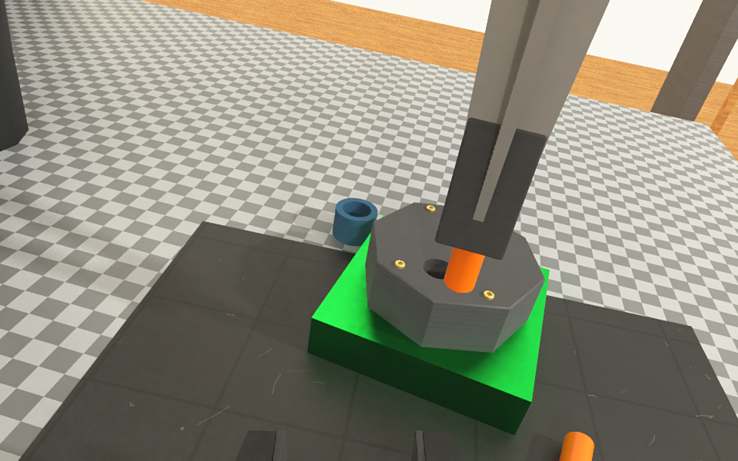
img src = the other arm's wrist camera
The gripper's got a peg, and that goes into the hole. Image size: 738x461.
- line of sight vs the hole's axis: 54 degrees

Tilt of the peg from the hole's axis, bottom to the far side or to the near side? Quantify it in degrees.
0 degrees
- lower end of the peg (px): (458,284)
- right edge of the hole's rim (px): (454,273)
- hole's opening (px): (438,268)
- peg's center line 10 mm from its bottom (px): (465,261)
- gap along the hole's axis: 14.2 mm
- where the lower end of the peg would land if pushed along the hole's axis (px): (448,315)

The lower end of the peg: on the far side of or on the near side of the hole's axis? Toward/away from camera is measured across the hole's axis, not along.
near side

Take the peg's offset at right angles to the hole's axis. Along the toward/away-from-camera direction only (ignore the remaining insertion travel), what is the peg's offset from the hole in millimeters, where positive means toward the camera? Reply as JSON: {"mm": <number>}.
{"mm": 24.9}
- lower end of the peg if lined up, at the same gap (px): (447,239)
